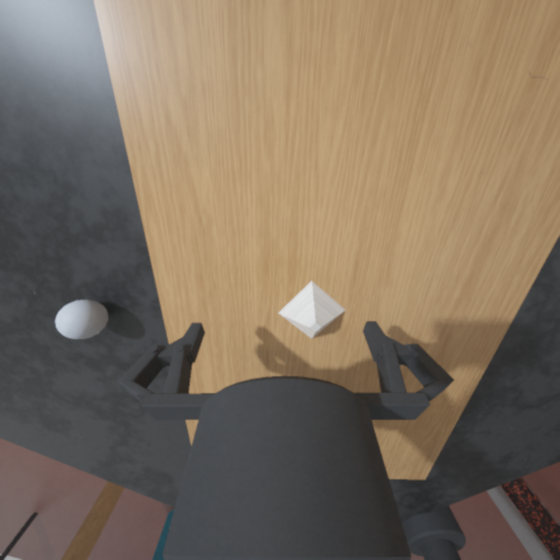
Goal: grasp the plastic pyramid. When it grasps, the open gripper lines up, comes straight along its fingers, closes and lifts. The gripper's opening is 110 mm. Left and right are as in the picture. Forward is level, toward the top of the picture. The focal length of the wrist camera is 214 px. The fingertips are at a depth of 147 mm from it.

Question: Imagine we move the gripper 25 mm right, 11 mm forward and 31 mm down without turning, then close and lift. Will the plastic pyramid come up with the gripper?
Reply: No.

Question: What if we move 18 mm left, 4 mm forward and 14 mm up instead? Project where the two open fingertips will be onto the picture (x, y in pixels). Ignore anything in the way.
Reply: (165, 335) and (343, 333)

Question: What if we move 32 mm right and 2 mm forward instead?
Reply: (249, 325) and (411, 324)
